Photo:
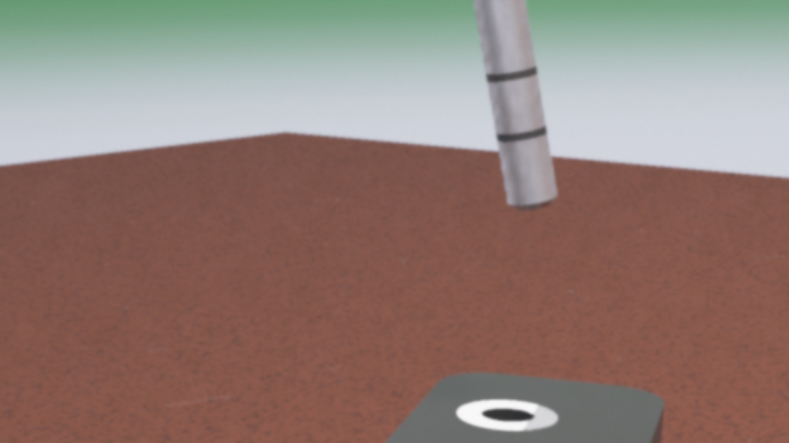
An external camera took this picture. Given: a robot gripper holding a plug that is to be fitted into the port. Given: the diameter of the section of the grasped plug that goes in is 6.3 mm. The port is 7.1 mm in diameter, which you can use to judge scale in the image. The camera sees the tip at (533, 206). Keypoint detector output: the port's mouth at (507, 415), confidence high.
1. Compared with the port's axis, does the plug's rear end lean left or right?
Left
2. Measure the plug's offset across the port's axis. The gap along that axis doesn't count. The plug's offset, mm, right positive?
1.6 mm
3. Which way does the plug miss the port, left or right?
right
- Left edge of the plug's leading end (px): (516, 208)
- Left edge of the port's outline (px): (480, 413)
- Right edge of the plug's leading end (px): (551, 203)
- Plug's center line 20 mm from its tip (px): (507, 49)
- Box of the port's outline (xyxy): [480, 407, 534, 423]
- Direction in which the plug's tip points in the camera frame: [0.15, 0.95, 0.26]
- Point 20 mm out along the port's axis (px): (517, 264)
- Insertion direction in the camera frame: [-0.08, 0.97, 0.21]
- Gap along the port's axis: 27.6 mm
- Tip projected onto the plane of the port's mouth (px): (520, 415)
